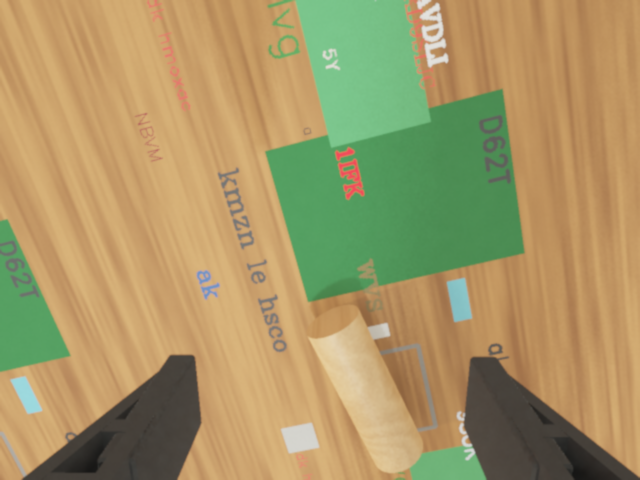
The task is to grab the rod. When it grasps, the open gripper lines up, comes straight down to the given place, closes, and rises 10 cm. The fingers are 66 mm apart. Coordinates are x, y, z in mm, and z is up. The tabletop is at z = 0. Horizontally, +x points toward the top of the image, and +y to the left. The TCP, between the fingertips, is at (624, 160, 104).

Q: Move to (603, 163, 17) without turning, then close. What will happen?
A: It slips out as the fingers close.

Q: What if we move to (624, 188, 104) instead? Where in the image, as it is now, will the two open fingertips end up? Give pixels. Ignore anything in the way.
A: (88, 388) and (352, 390)

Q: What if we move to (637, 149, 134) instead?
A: (207, 435) and (596, 439)

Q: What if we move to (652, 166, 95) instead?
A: (178, 271) and (441, 271)

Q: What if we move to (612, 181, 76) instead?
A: (163, 367) and (369, 369)

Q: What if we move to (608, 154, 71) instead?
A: (250, 371) and (449, 372)

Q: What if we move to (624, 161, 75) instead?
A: (225, 333) and (436, 335)

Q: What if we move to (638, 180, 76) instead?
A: (158, 294) and (376, 295)

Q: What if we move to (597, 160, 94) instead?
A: (216, 451) and (447, 454)
